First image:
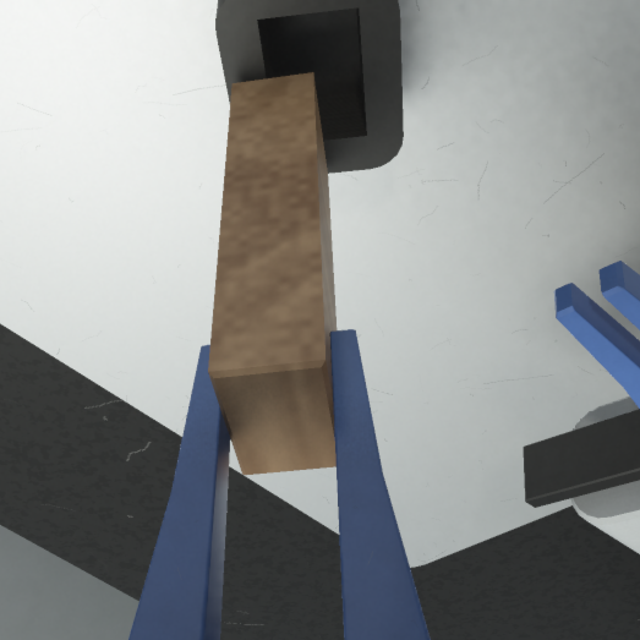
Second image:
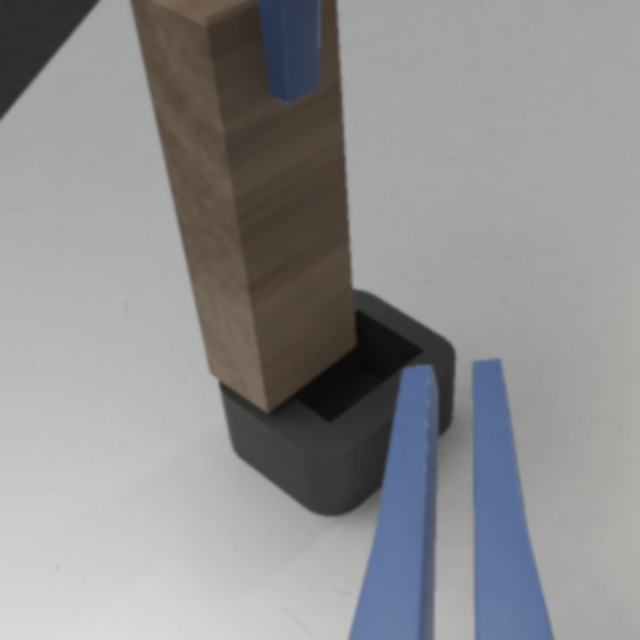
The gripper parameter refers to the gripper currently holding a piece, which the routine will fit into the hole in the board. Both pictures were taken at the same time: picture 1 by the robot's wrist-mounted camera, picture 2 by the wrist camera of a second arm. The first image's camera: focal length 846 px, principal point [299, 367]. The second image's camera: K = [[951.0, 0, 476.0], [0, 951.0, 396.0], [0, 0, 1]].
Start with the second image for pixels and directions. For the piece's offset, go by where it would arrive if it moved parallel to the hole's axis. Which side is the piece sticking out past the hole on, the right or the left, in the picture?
left
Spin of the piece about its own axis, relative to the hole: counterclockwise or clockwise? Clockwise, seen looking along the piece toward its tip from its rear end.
counterclockwise
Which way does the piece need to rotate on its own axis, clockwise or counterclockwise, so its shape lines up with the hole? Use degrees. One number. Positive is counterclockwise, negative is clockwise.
-1.6
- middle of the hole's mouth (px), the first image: [315, 80]
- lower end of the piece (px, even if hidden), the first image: [282, 130]
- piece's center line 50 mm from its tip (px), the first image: [281, 265]
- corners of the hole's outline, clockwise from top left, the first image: [257, 19], [358, 7], [367, 135], [276, 145]
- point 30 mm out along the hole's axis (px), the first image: [318, 153]
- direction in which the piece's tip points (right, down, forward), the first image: [-0.01, -0.74, 0.67]
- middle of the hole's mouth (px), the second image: [345, 362]
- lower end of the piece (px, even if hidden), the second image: [284, 361]
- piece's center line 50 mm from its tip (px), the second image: [261, 183]
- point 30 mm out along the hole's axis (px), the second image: [338, 265]
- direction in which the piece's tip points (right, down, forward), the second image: [-0.05, 0.69, 0.73]
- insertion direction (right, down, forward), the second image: [-0.05, 0.69, 0.73]
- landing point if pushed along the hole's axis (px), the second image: [285, 368]
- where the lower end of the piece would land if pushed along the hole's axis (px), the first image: [282, 125]
